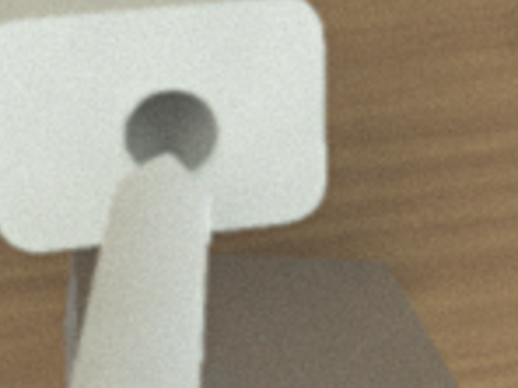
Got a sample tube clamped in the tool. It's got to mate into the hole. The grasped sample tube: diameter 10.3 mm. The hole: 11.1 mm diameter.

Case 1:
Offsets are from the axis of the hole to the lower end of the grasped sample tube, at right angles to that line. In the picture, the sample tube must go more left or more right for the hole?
More right
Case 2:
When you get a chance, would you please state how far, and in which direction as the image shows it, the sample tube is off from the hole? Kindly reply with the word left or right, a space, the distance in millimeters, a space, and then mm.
left 1 mm
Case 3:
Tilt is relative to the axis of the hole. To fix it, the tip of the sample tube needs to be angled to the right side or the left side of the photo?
It needs to be angled to the left side.
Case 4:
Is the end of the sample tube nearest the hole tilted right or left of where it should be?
right
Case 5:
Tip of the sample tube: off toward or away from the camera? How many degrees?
Toward, 2°
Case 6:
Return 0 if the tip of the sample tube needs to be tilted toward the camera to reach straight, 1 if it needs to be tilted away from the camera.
1
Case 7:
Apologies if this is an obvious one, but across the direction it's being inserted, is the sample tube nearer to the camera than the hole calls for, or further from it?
further
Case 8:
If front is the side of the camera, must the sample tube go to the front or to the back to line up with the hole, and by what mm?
To the front, 2 mm.
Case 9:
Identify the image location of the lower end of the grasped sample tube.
(166, 164)
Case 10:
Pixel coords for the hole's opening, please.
(172, 136)
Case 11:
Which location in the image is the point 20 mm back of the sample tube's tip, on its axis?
(152, 264)
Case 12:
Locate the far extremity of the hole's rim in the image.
(182, 177)
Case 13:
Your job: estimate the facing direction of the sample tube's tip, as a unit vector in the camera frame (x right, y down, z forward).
[0.00, -0.40, 0.92]
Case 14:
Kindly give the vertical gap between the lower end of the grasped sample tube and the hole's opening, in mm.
4
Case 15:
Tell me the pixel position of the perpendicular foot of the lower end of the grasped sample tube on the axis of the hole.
(175, 148)
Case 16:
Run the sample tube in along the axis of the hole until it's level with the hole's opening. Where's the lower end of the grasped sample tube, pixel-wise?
(163, 151)
